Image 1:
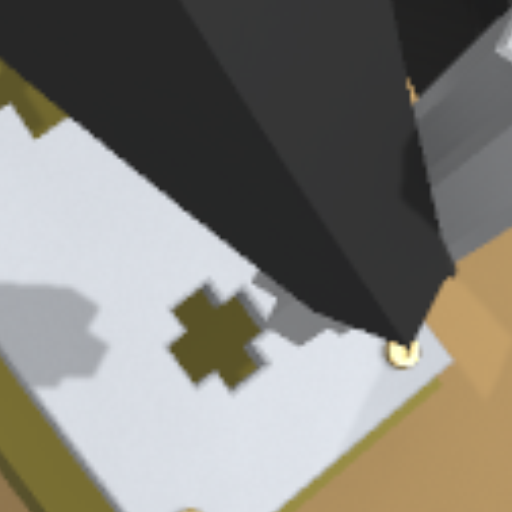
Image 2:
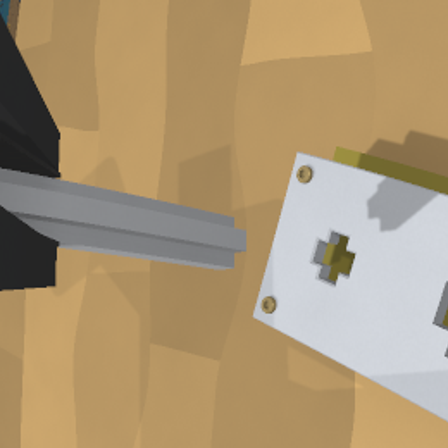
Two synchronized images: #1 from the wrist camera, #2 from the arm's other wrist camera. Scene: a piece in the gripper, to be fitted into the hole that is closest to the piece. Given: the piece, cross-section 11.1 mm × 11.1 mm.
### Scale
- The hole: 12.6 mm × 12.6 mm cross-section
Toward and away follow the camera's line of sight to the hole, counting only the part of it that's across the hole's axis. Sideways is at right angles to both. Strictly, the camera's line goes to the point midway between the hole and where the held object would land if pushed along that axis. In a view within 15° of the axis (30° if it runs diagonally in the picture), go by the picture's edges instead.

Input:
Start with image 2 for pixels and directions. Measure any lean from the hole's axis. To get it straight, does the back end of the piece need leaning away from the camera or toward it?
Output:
Away from the camera

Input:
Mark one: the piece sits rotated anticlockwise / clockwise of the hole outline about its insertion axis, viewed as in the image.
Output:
anticlockwise

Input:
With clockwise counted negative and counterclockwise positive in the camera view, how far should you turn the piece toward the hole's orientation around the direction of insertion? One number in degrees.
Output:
-23°

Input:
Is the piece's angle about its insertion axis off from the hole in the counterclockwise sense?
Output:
Yes.

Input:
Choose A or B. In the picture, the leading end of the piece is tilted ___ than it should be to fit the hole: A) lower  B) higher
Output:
A

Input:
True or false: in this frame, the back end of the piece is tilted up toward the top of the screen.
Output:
True

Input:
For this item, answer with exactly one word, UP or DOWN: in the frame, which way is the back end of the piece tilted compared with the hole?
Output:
UP
